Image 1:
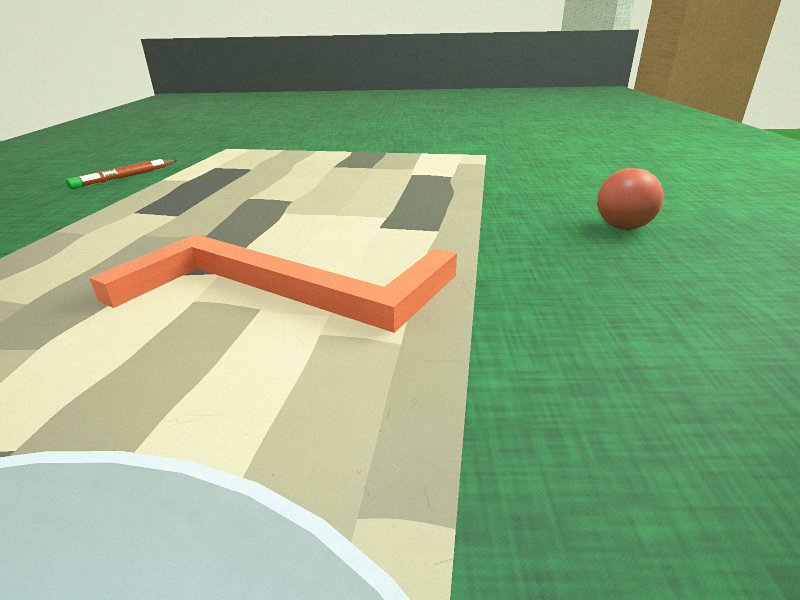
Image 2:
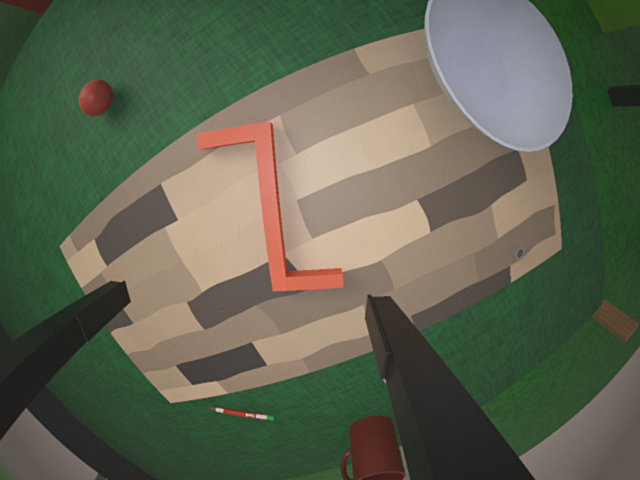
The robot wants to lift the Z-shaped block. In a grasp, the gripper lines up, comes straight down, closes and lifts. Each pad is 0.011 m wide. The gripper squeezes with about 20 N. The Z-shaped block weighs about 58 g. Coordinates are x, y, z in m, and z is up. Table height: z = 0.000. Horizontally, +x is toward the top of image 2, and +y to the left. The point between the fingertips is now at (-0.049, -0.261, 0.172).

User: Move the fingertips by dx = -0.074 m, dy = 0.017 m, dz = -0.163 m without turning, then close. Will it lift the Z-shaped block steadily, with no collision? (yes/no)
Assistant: no

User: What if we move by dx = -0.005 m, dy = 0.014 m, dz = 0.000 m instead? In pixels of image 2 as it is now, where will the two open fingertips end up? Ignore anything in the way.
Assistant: (111, 297) and (328, 317)

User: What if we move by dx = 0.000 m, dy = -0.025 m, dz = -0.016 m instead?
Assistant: (189, 278) and (414, 284)

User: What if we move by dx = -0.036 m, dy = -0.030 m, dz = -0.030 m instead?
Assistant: (221, 328) and (405, 332)

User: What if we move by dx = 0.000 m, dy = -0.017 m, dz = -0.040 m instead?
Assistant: (195, 259) and (385, 264)

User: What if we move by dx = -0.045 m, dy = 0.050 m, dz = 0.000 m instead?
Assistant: (93, 350) and (248, 384)

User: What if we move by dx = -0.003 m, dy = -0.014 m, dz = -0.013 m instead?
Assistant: (168, 285) and (392, 294)

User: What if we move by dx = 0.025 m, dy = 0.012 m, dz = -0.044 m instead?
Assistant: (150, 214) and (329, 214)

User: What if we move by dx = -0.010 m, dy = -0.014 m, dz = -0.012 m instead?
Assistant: (169, 300) and (390, 310)
